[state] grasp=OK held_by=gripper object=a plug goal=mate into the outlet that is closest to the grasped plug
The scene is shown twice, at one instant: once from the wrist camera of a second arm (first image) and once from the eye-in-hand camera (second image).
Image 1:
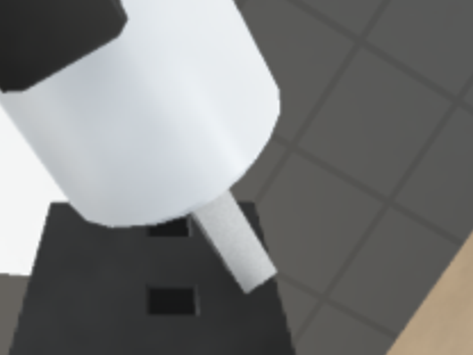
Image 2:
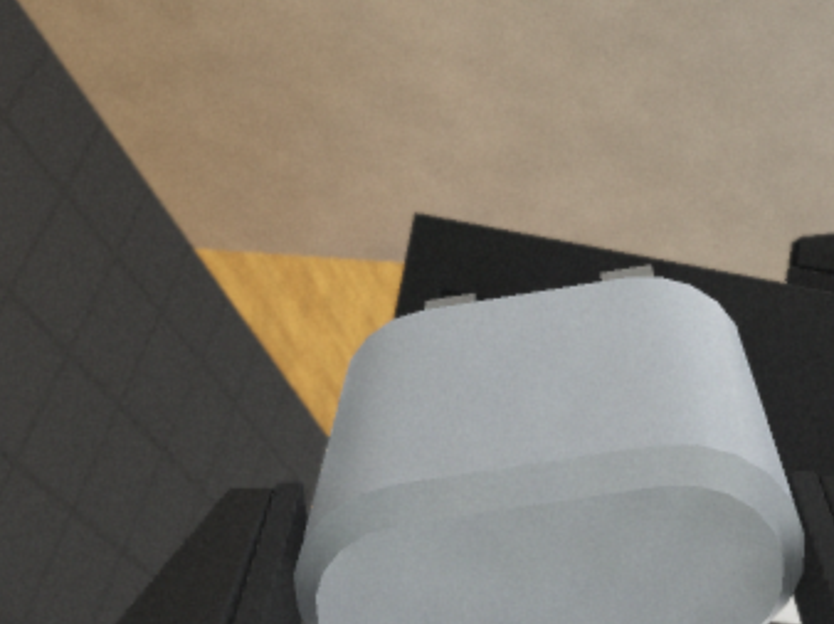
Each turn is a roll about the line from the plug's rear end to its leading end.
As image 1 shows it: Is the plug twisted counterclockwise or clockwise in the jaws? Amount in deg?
9° counterclockwise
